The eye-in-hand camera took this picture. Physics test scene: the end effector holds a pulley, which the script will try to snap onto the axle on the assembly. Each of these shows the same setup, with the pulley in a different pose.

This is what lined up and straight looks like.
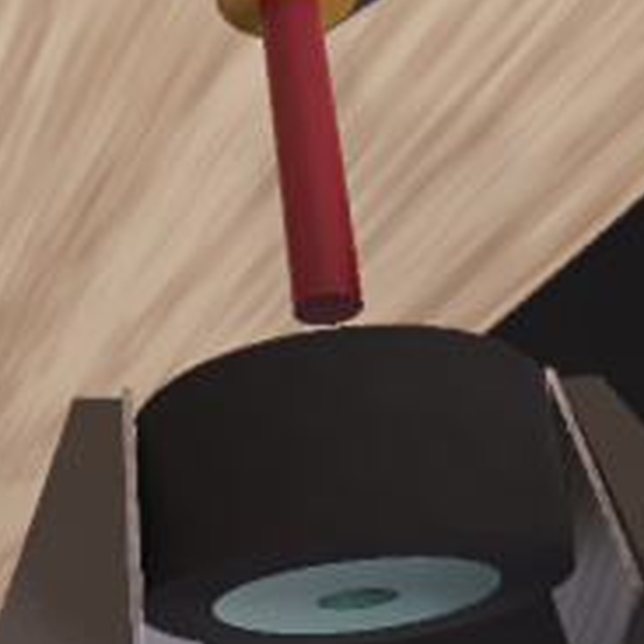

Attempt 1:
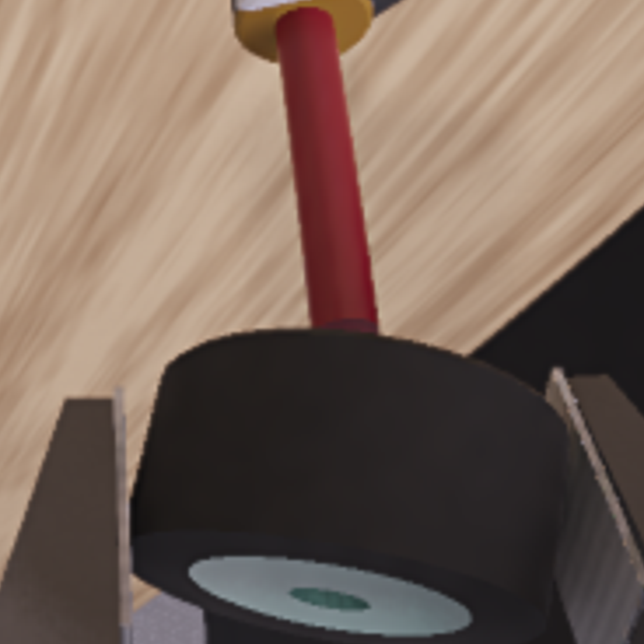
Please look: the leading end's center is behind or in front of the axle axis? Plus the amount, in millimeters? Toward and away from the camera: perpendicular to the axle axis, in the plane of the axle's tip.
In front, 3.0 mm
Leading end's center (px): [364, 413]
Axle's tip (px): [345, 334]
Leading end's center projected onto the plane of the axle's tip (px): [353, 316]
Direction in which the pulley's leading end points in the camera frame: [0.25, -0.83, 0.50]
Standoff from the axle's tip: 8.4 mm

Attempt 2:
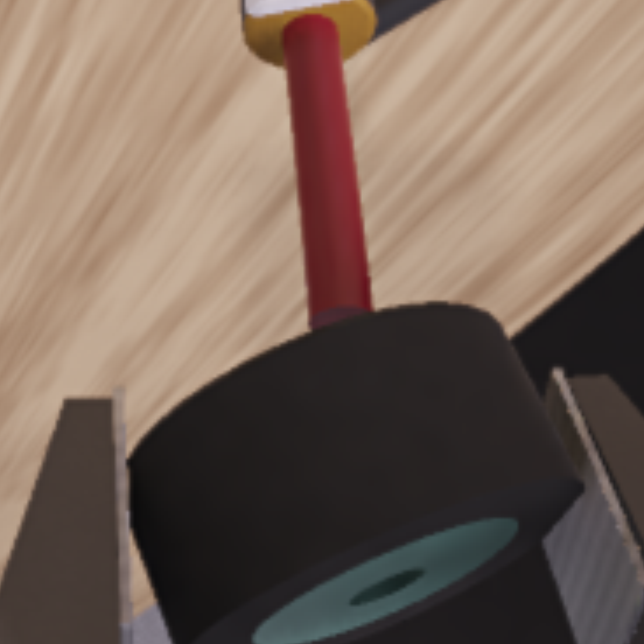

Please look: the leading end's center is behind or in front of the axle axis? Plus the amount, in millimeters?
In front, 8.0 mm
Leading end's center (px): [311, 414]
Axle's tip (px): [341, 322]
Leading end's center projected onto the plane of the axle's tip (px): [300, 280]
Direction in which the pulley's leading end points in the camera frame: [-0.31, -0.76, 0.57]
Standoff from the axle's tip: 11.8 mm

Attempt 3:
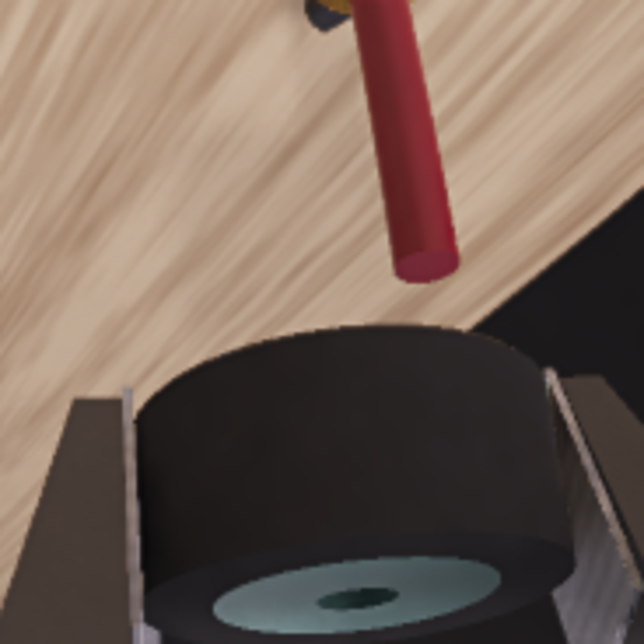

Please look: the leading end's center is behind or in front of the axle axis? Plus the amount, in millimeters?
In front, 3.9 mm
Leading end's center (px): [339, 412]
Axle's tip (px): [427, 267]
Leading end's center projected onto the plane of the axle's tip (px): [322, 260]
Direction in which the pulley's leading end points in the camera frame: [-0.01, -0.82, 0.58]
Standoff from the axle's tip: 13.5 mm

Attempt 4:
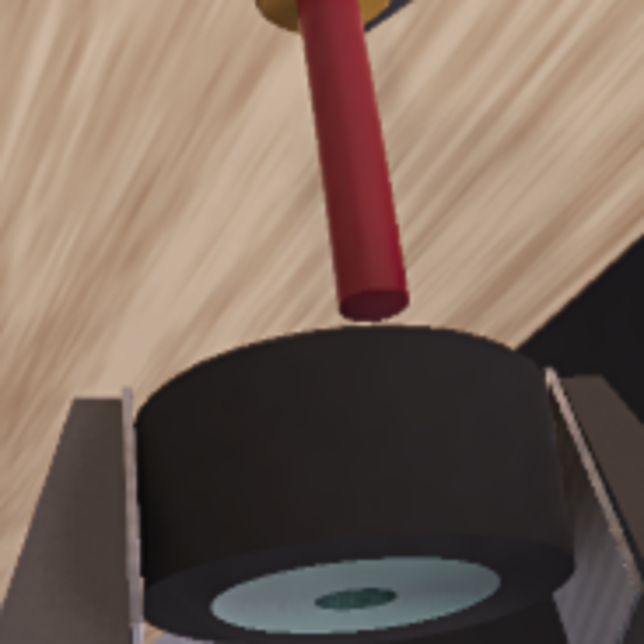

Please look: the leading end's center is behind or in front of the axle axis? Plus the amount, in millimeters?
Behind, 1.6 mm
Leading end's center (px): [340, 412]
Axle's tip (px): [374, 305]
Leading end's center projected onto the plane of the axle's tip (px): [330, 320]
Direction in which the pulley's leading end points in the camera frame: [0.01, -0.82, 0.57]
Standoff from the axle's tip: 8.0 mm

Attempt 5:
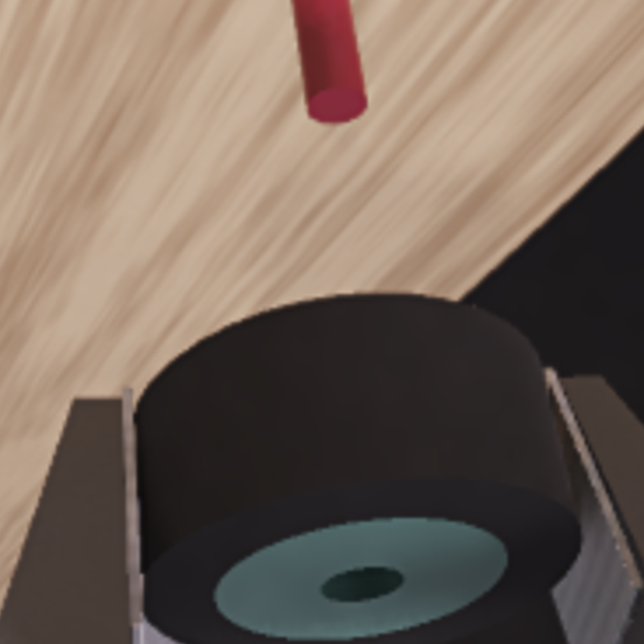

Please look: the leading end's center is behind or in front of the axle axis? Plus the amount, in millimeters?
In front, 3.6 mm
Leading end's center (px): [338, 409]
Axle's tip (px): [337, 106]
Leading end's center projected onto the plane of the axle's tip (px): [299, 88]
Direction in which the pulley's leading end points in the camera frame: [-0.01, -0.72, 0.69]
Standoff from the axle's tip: 31.0 mm

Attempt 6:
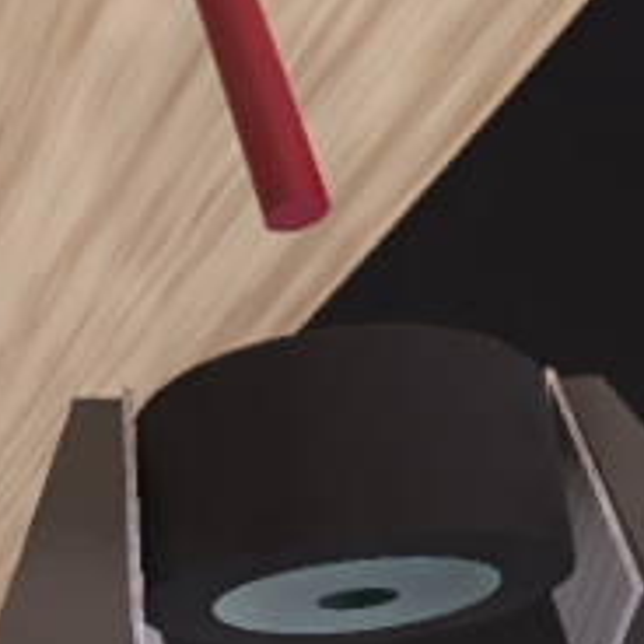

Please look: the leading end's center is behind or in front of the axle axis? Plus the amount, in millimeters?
In front, 0.5 mm
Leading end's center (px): [339, 412]
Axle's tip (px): [297, 215]
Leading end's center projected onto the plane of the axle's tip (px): [279, 217]
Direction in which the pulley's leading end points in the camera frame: [-0.01, -0.82, 0.58]
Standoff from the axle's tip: 17.6 mm

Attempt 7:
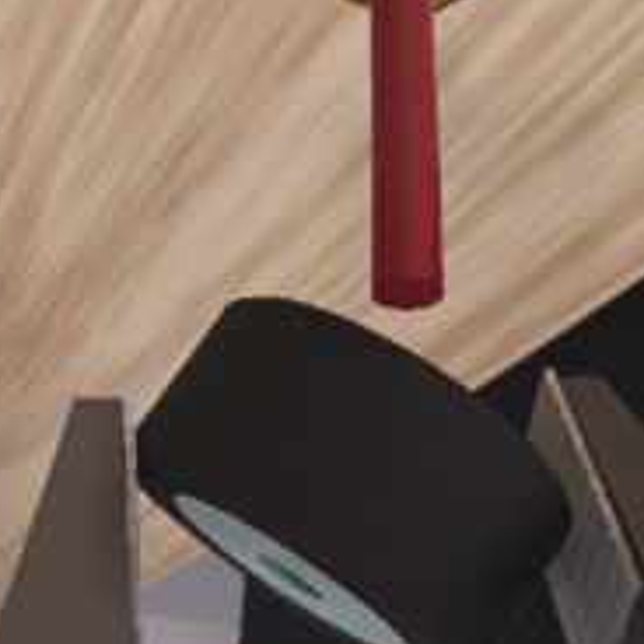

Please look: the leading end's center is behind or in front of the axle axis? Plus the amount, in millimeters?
Behind, 3.8 mm
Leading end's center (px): [398, 417]
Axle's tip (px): [407, 294]
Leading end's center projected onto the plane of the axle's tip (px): [399, 316]
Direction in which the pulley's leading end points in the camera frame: [0.60, -0.74, 0.31]
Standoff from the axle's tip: 8.7 mm
